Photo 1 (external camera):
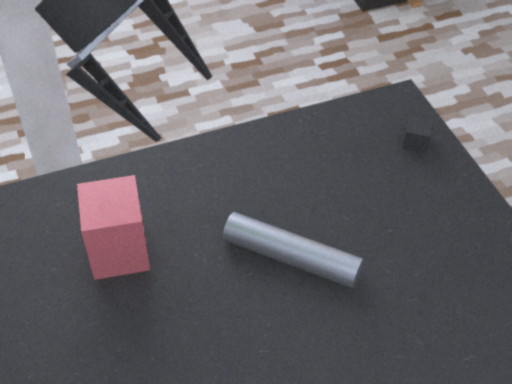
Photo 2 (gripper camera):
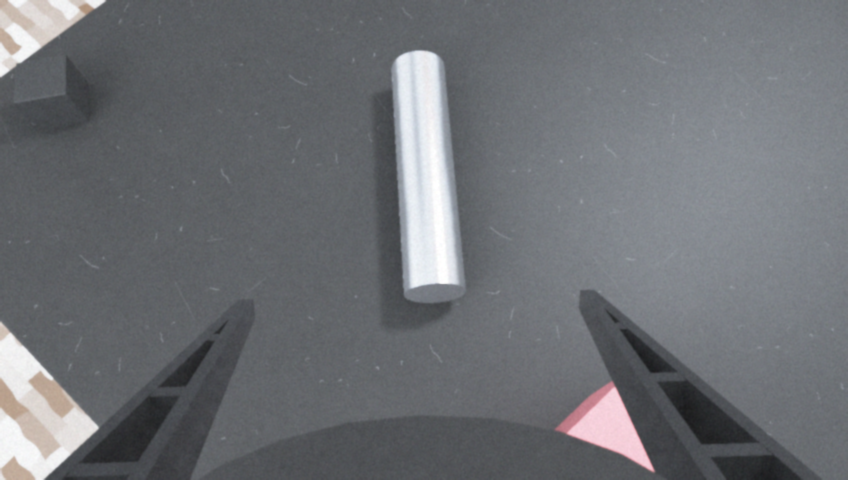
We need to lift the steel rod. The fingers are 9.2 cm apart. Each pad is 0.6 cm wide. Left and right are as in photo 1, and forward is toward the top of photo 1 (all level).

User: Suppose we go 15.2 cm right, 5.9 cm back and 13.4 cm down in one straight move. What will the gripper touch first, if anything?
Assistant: Nothing
